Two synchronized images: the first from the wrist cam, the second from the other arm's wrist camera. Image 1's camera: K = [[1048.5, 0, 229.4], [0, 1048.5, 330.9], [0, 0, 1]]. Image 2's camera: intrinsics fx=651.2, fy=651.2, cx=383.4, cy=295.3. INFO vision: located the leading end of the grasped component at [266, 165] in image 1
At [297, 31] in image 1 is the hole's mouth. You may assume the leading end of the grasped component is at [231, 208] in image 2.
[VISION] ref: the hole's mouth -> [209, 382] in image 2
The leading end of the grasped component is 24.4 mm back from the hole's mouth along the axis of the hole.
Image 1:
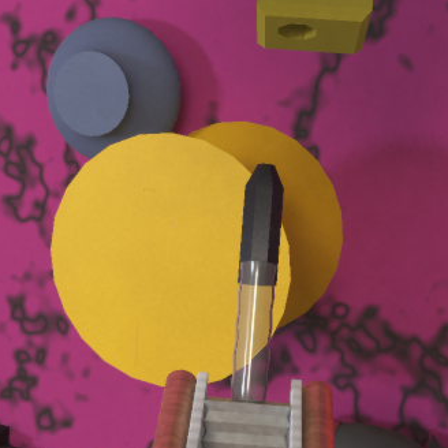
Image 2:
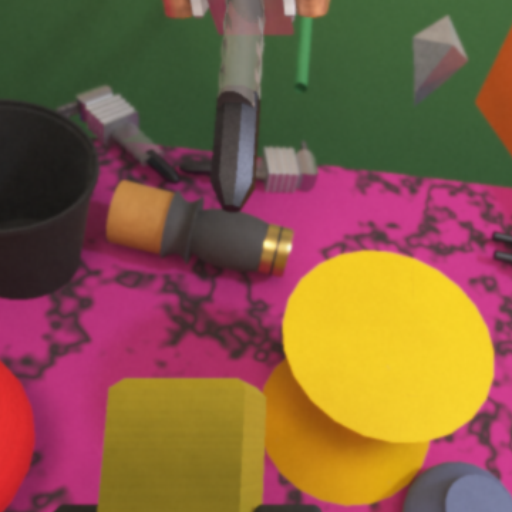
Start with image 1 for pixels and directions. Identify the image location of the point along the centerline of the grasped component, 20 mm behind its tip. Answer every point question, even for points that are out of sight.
[256, 292]

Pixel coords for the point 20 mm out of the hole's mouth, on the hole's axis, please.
[288, 150]

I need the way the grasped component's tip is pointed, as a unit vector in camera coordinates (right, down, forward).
[0.08, -1.00, 0.03]

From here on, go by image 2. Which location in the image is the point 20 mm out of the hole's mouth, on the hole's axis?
[216, 250]

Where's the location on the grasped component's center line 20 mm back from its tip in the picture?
[239, 89]

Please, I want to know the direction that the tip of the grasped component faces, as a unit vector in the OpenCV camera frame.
[0.00, 0.95, -0.30]

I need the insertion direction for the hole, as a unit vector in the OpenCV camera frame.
[0.00, 0.97, -0.23]

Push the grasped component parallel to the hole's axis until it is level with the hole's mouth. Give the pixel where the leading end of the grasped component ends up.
[222, 377]

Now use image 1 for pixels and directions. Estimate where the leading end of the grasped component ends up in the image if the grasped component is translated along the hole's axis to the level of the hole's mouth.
[277, 15]

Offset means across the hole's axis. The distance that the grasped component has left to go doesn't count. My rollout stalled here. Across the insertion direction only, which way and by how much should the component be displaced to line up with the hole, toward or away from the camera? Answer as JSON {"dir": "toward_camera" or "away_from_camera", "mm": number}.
{"dir": "away_from_camera", "mm": 6}

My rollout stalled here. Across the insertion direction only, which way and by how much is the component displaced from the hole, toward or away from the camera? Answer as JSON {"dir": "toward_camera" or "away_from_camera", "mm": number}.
{"dir": "toward_camera", "mm": 6}

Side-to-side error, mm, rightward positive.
-3 mm

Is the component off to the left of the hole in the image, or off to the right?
It's off to the left.

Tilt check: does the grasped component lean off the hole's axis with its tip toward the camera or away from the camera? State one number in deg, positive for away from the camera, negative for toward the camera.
-4

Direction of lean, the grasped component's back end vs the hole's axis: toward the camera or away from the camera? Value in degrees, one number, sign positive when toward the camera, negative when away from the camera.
-4
